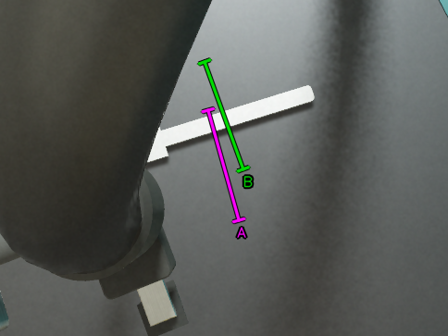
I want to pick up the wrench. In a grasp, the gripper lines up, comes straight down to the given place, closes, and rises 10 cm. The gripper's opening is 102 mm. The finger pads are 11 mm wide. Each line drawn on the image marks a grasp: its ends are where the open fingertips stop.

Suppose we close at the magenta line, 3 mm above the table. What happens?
It's held firmly, and lifts cleanly.
